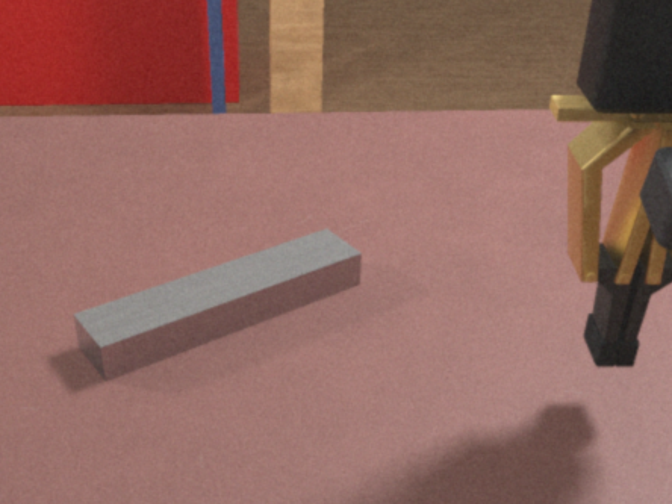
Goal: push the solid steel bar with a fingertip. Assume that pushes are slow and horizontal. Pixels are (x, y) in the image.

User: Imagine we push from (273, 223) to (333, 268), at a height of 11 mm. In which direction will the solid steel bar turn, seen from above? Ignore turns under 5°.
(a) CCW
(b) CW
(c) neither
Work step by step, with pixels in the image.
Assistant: In the image, it goes mostly right.
The center of mass is at (225, 298).
The push's line passes above the center of mass.
Pushing right, above the center of mass, turns it clockwise.
Answer: b
